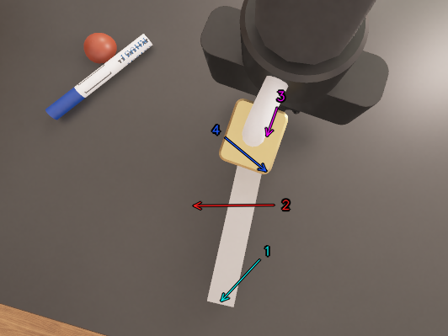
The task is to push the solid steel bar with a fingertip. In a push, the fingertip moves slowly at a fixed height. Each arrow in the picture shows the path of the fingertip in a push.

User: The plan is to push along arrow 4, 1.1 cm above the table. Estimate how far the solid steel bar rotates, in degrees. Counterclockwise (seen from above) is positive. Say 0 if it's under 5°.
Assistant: -24
